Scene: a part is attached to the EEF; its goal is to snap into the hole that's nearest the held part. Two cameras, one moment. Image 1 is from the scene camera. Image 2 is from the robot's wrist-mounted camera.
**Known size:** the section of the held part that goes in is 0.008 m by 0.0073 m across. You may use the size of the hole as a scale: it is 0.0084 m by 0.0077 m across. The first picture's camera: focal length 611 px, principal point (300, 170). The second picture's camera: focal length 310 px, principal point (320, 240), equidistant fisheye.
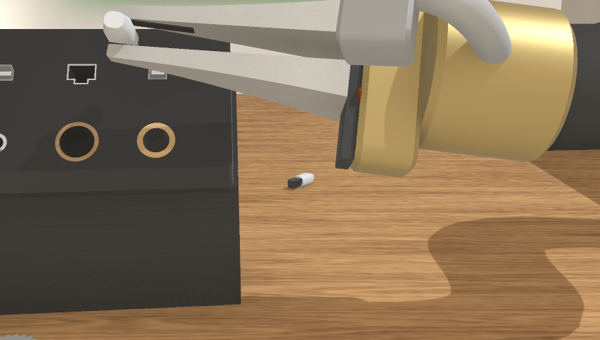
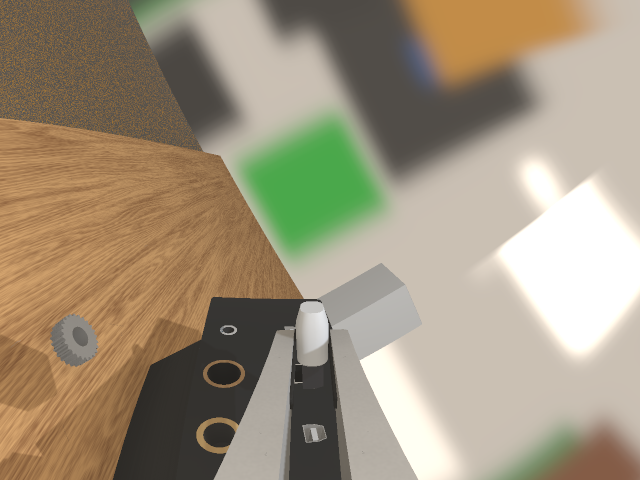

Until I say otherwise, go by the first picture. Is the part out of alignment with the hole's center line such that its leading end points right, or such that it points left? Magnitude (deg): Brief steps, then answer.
Leading end at (131, 52)
30 mm back along its center line: (115, 21)
If it were straight, that would be at (118, 15)
The difference has a component of 5.0 px left
At about 2.5 px/mm, that's 5.0 / 2.5 = 2.0 mm
Its back end leans asin(2.0 / 30) = 4° that way, so its leading end points right
=> Right, 4°

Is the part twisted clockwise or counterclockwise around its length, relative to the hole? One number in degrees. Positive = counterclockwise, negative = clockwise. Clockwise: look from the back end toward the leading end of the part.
-9

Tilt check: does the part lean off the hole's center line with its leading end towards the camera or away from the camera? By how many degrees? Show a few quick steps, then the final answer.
If it were straight, the part would be seen about 31° from end-on
It's seen about 27° from end-on
Its back end leans 31 - 27 = 4° towards the camera, so its leading end points away from the camera
=> Away, 4°
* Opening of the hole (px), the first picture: (157, 71)
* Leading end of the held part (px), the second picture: (313, 382)
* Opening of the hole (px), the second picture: (314, 432)
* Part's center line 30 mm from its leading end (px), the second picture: (311, 312)
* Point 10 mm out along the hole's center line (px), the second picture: (317, 417)
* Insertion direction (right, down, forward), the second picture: [-0.10, 0.95, 0.29]
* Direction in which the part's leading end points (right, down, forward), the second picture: [0.00, 0.96, 0.27]
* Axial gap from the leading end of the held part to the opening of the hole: 19.7 mm
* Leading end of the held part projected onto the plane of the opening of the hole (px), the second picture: (308, 415)
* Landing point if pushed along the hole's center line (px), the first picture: (138, 73)

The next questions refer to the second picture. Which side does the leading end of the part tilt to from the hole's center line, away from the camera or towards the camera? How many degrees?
Towards, 1°

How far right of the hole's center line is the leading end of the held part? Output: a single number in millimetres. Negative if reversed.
-3.3

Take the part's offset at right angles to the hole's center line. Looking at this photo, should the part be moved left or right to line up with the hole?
It should be moved right.

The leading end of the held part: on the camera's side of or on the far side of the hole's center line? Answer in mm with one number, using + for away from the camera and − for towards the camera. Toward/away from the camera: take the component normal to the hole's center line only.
8.8
